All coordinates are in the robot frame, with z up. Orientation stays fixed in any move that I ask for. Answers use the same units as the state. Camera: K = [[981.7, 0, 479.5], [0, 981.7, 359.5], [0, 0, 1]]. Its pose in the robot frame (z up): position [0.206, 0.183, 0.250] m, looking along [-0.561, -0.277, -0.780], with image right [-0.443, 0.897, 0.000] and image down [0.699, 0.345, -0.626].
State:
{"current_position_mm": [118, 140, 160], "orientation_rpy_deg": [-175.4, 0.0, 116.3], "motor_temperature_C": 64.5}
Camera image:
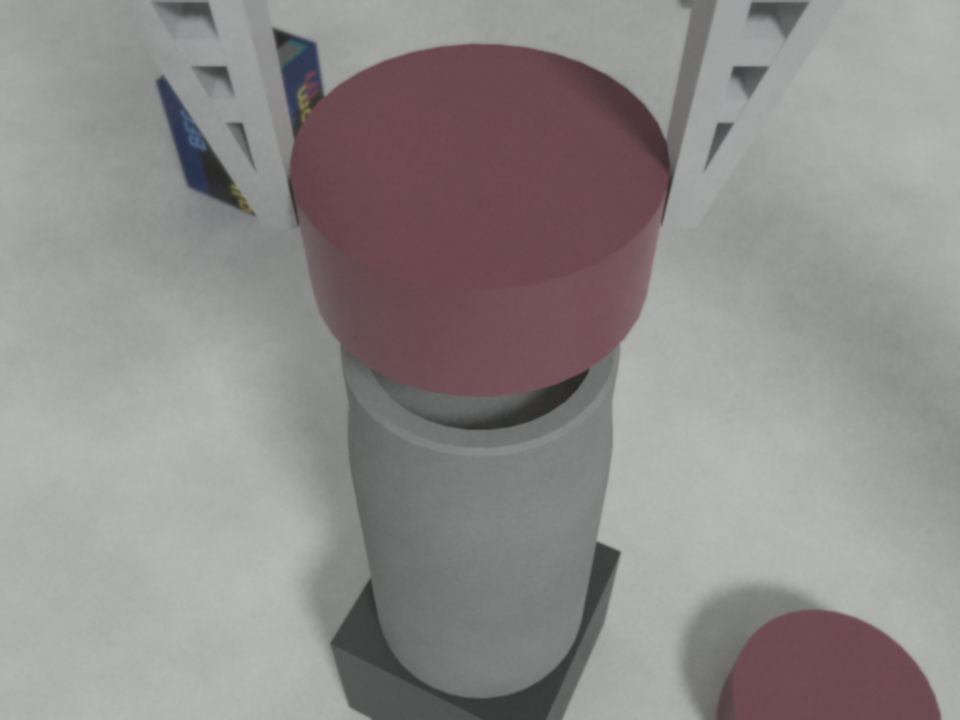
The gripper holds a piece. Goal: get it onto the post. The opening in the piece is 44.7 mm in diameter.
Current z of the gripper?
160

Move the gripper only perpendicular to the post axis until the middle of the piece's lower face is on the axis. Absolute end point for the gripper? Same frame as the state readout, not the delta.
[118, 140, 160]
